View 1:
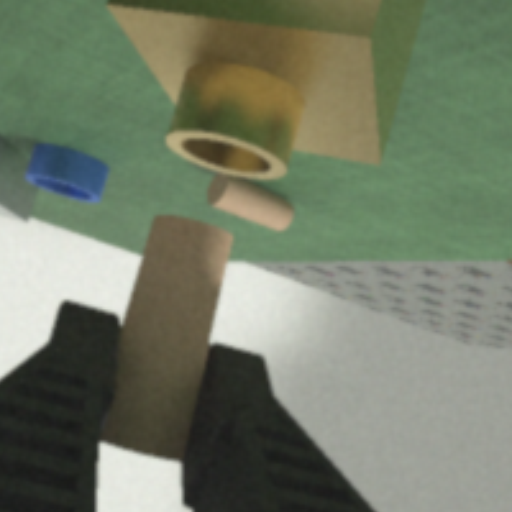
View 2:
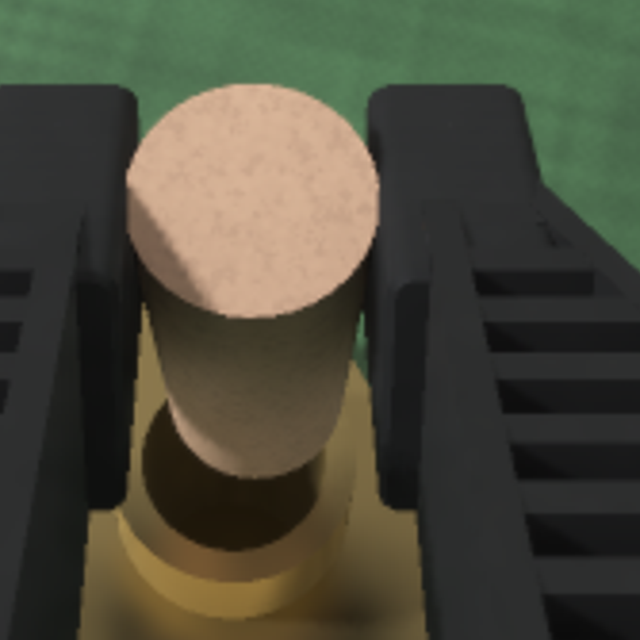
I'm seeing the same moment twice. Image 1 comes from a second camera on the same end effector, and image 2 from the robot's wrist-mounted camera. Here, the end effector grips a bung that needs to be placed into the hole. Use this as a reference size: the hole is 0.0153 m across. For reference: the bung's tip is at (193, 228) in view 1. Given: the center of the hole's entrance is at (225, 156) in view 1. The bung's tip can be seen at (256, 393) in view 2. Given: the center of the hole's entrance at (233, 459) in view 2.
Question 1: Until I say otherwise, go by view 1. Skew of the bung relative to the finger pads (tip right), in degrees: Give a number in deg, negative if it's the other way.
0
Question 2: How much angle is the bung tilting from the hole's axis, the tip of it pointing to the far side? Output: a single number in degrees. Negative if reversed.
+1
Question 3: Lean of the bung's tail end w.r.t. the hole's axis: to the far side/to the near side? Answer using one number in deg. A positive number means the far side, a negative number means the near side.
-1
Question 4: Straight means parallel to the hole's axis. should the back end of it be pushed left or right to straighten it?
left
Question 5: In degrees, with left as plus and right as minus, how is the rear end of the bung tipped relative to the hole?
-2°
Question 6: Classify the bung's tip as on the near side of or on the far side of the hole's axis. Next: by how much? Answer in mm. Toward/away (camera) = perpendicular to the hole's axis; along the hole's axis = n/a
0.8 mm to the far side
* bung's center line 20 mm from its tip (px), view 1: (162, 346)
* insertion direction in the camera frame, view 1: [0.28, -0.96, 0.06]
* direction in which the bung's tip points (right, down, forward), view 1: [0.25, -0.96, 0.08]
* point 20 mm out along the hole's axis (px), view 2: (234, 372)
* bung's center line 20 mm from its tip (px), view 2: (254, 298)
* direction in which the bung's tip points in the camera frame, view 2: [0.01, 0.48, 0.88]
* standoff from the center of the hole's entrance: 12.7 mm
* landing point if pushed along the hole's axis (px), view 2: (253, 447)
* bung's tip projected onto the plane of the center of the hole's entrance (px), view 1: (214, 154)
